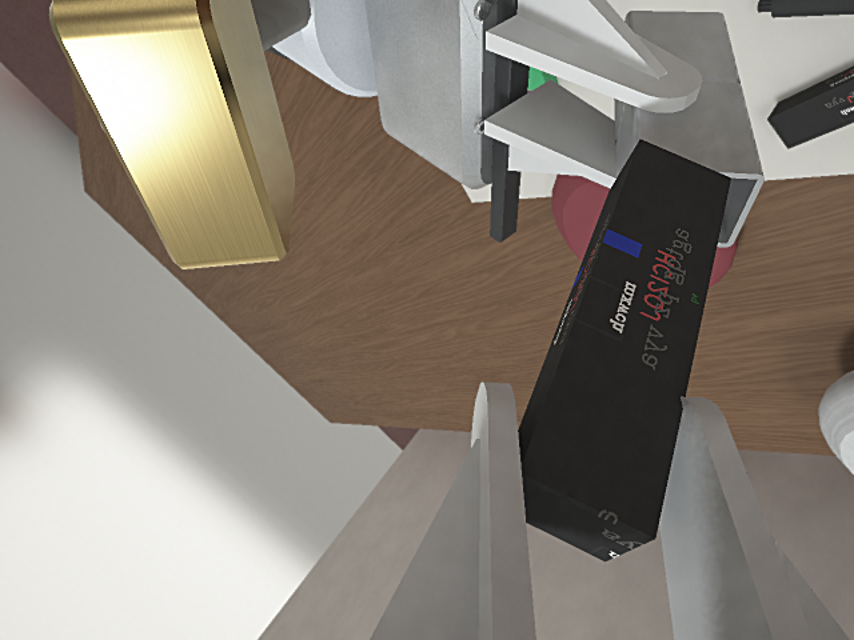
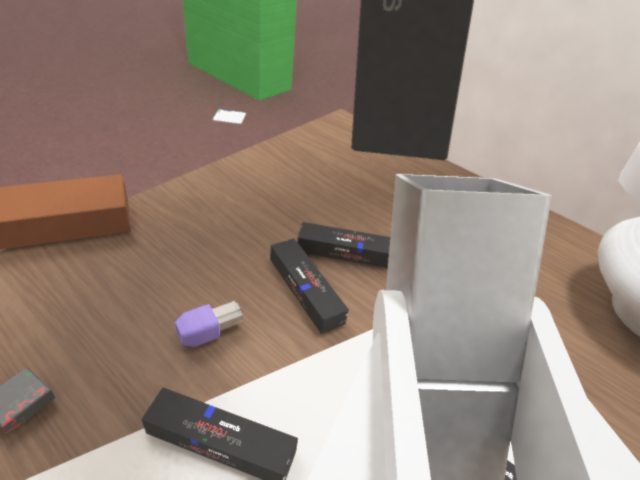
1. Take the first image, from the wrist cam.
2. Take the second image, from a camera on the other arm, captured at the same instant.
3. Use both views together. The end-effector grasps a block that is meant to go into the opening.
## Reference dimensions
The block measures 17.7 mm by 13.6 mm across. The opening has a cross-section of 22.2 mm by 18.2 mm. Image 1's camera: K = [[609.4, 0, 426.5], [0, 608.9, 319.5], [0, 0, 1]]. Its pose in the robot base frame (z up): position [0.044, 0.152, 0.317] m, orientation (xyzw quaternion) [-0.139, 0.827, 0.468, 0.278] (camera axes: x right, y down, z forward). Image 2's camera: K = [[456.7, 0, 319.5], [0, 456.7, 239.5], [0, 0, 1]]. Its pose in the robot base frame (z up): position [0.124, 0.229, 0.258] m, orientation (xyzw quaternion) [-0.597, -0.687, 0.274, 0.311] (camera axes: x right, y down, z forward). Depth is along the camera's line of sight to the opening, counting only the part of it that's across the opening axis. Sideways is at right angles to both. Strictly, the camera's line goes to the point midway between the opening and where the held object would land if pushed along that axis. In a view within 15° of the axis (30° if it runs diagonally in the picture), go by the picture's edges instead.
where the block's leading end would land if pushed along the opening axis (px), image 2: (399, 185)
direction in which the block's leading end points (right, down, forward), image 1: [0.40, -0.74, 0.54]
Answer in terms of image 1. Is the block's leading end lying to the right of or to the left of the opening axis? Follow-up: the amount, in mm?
left, 2.9 mm
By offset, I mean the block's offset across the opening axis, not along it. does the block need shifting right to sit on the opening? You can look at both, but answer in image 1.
yes
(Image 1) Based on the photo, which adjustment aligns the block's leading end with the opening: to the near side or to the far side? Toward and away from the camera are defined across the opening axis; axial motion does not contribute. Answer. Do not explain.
far side
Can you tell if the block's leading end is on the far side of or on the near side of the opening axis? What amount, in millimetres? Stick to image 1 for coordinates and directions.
near side, 14.6 mm
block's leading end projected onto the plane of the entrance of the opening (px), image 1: (664, 159)
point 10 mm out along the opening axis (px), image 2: (470, 126)
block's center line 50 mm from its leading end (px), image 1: (604, 393)
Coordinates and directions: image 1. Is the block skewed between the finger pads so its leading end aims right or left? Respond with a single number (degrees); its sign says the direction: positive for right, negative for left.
+21
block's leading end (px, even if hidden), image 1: (667, 183)
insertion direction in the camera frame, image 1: [0.16, -0.79, 0.59]
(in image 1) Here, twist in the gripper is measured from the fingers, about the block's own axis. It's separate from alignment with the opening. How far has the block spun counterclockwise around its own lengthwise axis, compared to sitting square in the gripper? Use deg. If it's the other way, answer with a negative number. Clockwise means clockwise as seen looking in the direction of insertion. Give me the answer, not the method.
-6
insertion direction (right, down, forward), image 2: [-0.04, 0.97, 0.24]
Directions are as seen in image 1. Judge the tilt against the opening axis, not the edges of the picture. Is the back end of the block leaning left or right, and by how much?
Left, 13°
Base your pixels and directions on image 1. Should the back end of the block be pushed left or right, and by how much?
Right, 13°
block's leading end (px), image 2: (403, 140)
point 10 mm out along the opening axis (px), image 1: (690, 243)
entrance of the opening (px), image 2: (463, 183)
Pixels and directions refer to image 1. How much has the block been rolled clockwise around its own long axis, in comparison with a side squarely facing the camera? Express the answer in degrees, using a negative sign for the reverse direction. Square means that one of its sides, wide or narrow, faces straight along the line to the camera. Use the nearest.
+15
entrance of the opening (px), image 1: (686, 209)
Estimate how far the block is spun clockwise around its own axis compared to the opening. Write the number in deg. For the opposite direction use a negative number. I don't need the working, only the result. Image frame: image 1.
+14
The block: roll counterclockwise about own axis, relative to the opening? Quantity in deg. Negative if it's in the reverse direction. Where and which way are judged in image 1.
-14
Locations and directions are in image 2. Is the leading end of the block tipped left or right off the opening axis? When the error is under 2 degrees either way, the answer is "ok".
left
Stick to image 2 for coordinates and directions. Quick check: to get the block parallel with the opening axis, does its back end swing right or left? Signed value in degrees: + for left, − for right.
+3
